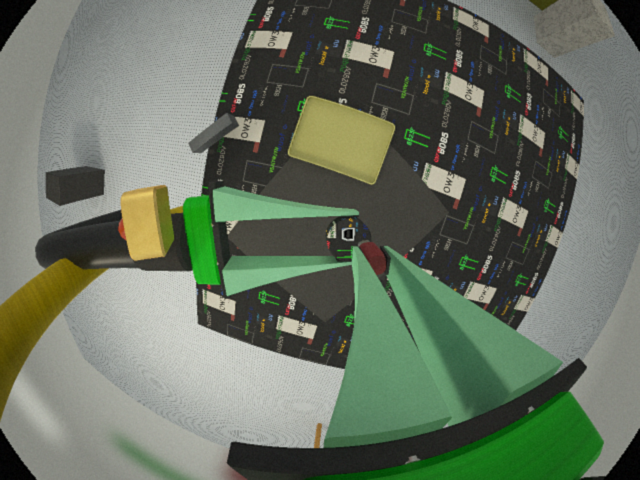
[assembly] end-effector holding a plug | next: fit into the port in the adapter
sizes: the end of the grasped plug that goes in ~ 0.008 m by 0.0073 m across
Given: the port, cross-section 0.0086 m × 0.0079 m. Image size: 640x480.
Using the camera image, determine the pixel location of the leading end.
(363, 245)

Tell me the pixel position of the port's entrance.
(348, 234)

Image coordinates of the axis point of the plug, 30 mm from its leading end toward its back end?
(374, 262)

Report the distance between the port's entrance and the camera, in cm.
19.0 cm

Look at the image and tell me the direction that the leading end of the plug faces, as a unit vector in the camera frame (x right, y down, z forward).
[-0.05, -0.30, 0.95]

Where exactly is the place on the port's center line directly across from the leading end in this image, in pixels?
(355, 245)

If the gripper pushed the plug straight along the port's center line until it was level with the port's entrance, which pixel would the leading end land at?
(355, 234)

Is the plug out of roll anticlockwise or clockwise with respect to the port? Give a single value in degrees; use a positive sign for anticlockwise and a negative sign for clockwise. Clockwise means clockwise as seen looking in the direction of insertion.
8

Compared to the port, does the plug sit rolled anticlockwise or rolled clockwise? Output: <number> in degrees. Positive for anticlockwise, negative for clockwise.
8

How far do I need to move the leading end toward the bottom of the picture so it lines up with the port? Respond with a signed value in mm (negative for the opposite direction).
-0.2
